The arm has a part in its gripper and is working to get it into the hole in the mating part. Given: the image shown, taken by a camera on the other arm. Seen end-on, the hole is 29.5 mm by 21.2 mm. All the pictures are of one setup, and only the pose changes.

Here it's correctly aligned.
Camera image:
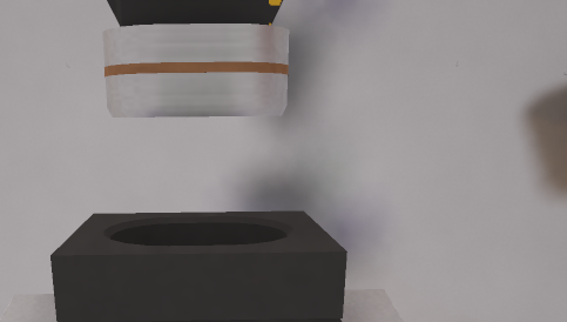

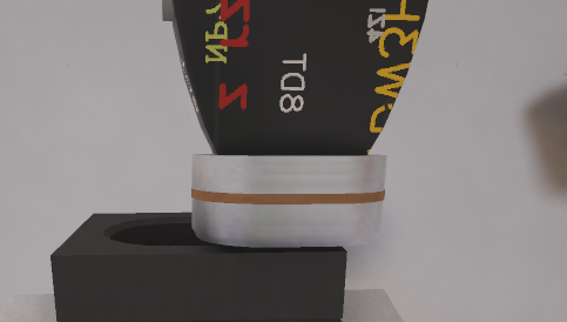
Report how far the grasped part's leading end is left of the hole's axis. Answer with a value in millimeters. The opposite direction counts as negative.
-13.7
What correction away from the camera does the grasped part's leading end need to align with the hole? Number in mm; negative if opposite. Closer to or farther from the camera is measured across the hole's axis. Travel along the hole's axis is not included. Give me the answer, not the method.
8.2

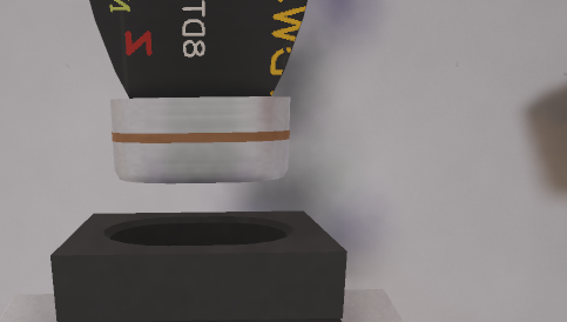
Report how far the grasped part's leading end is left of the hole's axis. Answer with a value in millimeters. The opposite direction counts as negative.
-0.6
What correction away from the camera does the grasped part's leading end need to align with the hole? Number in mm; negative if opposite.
-0.1
